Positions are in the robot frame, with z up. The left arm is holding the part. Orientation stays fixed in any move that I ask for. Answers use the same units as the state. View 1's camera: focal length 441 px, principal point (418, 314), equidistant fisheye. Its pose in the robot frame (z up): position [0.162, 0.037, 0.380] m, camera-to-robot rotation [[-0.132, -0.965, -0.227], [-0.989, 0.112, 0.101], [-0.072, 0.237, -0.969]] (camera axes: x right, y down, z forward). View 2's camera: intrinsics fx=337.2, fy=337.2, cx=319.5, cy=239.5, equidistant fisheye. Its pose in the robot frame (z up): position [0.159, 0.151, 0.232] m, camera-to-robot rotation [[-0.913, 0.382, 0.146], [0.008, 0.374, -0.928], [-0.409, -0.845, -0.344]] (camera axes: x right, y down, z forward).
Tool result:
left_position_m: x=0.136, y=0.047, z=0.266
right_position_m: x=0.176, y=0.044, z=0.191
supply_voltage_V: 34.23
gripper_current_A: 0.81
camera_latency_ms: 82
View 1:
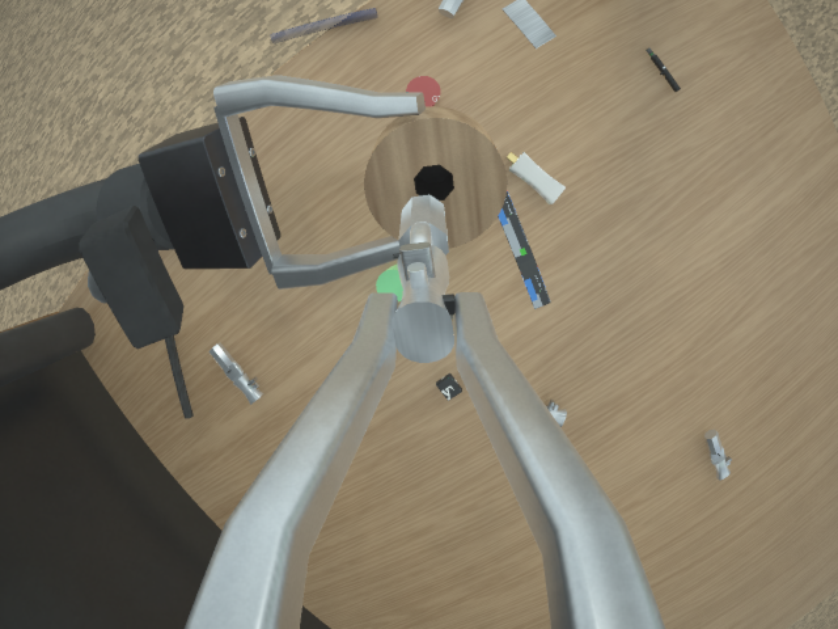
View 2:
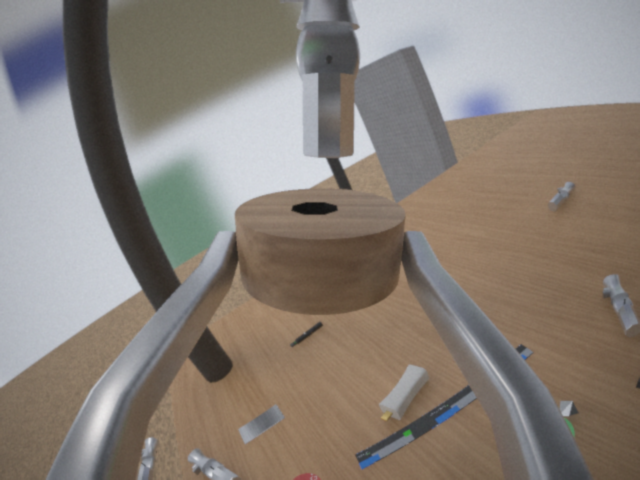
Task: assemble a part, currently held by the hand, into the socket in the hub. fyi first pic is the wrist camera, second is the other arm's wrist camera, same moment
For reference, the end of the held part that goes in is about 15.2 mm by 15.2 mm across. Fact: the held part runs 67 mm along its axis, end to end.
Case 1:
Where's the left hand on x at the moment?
0.136
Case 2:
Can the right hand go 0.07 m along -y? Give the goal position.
x=0.176, y=-0.026, z=0.191
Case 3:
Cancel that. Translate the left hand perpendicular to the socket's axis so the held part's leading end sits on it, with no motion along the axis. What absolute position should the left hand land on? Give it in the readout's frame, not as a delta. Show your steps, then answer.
Now at x=0.136, y=0.047, z=0.266
Move by x=0.004, y=-0.005, z=0.002
x: 0.136 + 0.004 = 0.140
y: 0.047 - 0.005 = 0.042
z: 0.266 + 0.002 = 0.268
=> x=0.140, y=0.042, z=0.268
